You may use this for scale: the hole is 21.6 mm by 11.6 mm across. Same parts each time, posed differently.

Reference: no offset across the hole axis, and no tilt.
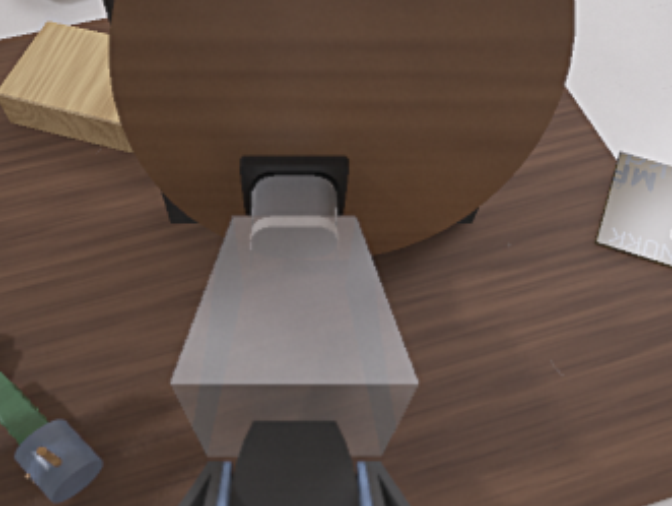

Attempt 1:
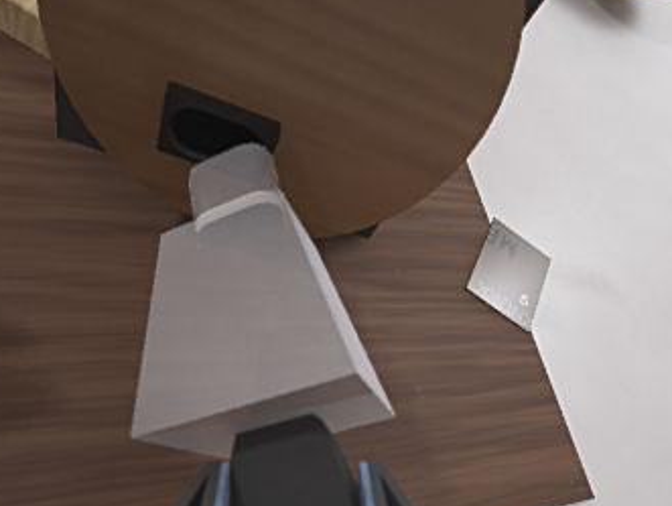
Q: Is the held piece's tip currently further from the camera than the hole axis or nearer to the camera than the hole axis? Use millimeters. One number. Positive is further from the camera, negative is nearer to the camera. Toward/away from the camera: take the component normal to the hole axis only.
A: +1

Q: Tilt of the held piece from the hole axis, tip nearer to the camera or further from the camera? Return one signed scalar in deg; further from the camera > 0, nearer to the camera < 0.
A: -5

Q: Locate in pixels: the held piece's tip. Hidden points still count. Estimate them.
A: (229, 168)

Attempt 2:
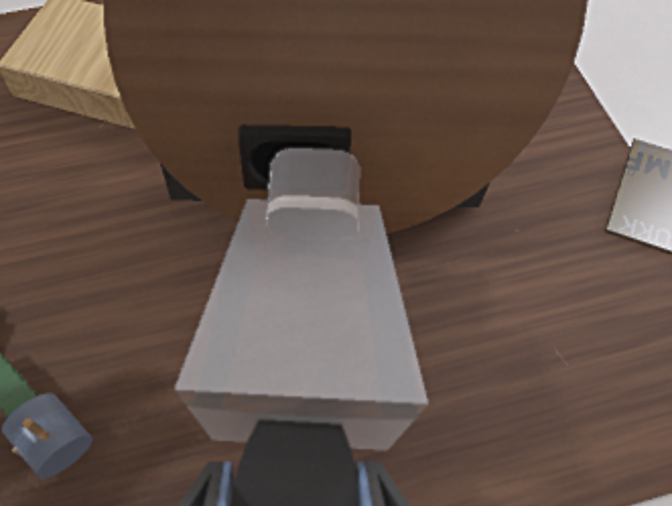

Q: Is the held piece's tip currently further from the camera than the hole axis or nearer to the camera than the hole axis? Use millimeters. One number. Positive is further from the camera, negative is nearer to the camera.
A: -4

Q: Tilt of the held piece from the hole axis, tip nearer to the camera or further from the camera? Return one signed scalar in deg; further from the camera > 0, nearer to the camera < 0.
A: -7

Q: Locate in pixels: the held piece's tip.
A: (315, 165)

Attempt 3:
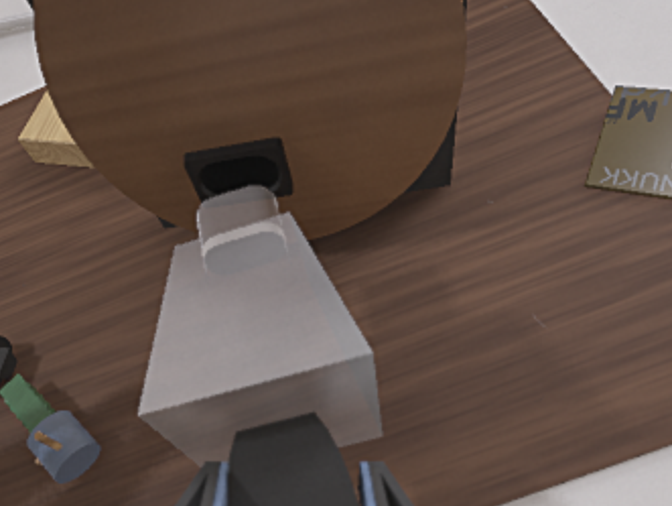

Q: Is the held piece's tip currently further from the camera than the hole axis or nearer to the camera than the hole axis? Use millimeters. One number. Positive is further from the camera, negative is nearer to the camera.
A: -2

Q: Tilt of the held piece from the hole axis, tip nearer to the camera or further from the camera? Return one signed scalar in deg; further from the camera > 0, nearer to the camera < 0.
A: +4

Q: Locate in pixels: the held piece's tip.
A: (236, 207)

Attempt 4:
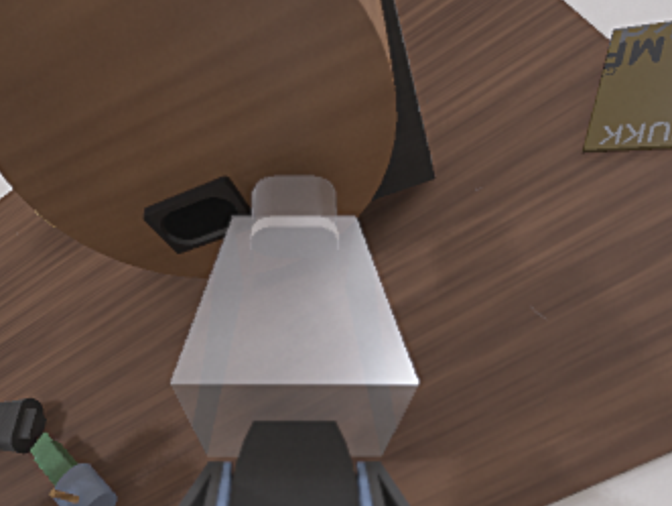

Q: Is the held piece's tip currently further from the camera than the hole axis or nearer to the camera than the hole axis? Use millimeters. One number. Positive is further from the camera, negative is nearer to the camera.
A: -13

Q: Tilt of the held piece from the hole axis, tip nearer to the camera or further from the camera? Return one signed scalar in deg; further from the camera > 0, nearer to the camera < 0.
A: -1

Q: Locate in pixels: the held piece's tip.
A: (294, 192)

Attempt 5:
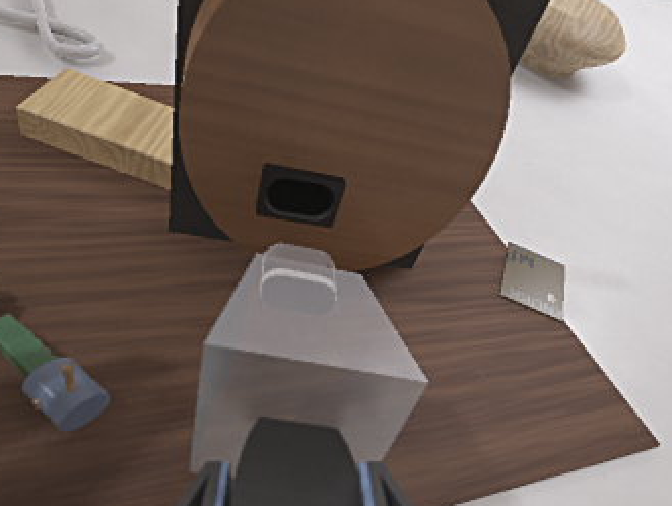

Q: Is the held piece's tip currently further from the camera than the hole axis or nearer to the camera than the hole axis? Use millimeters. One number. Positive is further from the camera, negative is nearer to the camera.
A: +1

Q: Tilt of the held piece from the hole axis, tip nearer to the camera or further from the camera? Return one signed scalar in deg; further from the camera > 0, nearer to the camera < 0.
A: +6

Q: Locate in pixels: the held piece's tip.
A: (298, 262)

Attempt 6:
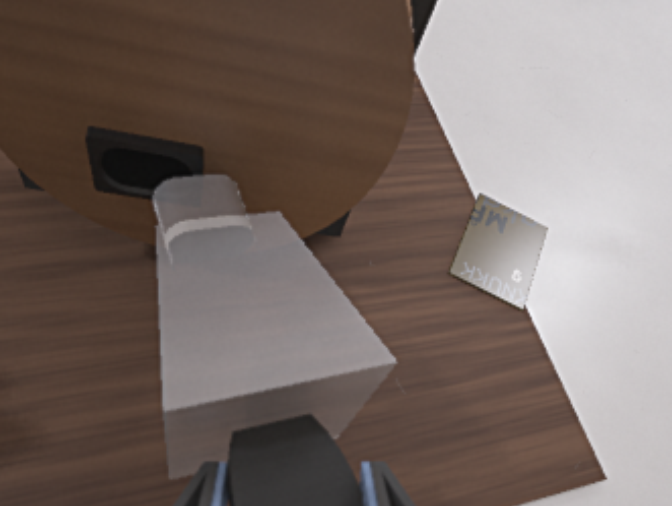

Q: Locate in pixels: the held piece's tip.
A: (195, 193)

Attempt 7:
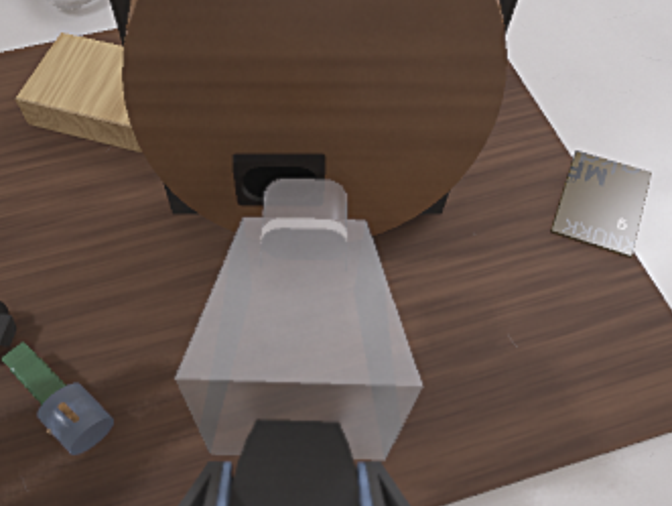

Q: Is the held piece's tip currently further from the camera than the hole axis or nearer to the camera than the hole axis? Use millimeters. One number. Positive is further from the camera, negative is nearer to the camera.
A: -15

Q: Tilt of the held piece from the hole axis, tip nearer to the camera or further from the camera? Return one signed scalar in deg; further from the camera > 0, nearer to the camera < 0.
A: +1

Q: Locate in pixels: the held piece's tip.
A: (305, 195)
